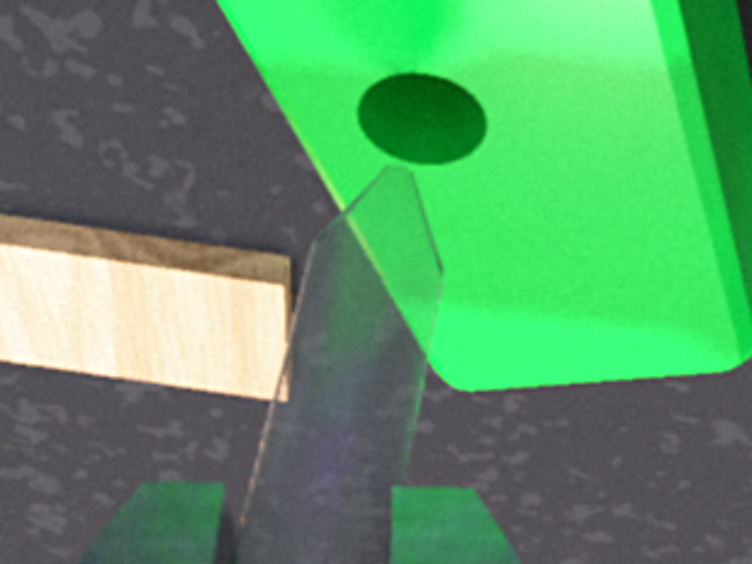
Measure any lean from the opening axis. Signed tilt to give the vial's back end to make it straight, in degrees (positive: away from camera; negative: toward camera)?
+2°
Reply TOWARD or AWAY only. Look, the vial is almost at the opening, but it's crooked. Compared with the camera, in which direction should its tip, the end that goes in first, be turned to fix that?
TOWARD
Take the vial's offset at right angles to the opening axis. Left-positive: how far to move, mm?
-1.4 mm
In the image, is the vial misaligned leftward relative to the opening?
Yes
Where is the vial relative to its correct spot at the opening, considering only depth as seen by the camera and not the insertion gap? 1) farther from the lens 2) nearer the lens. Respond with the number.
2
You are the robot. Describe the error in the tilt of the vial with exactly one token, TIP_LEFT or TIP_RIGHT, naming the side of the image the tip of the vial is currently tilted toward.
TIP_RIGHT
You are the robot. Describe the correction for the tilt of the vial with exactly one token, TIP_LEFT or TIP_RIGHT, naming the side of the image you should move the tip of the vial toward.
TIP_LEFT
